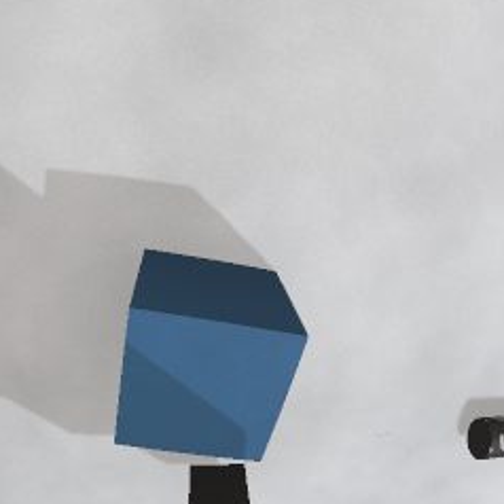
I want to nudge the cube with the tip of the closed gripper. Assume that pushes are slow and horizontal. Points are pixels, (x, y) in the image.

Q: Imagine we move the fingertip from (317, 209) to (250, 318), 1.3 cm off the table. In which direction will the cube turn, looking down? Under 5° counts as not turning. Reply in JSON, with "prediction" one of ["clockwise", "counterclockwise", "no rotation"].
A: {"prediction": "clockwise"}
